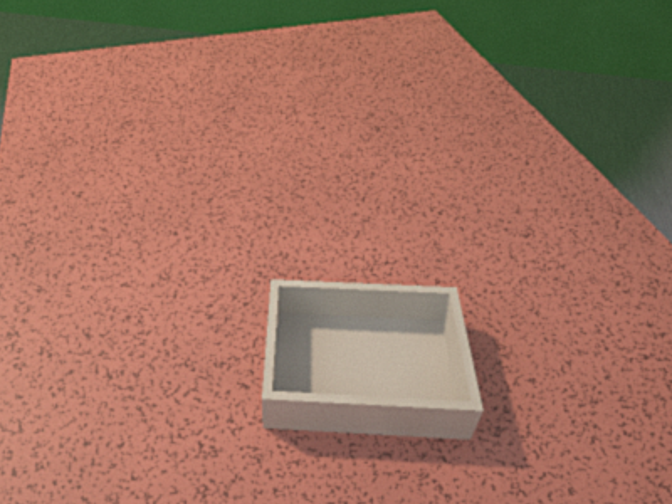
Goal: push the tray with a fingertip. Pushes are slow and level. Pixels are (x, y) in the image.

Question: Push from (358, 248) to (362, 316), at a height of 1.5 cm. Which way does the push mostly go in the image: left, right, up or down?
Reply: down

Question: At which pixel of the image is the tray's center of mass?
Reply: (363, 358)

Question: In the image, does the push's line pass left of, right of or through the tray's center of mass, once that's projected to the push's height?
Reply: Through it

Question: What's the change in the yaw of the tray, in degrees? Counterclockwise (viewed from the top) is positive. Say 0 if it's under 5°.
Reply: 0
